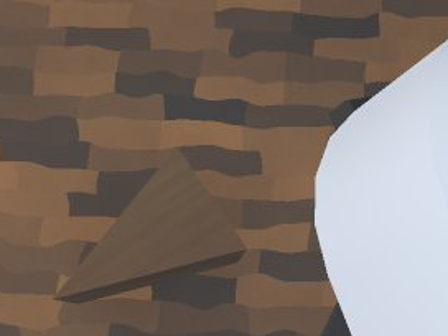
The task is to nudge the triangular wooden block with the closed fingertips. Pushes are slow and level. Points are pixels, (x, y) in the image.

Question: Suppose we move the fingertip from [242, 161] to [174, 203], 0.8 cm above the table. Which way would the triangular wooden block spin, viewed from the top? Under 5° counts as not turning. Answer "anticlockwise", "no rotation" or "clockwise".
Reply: anticlockwise
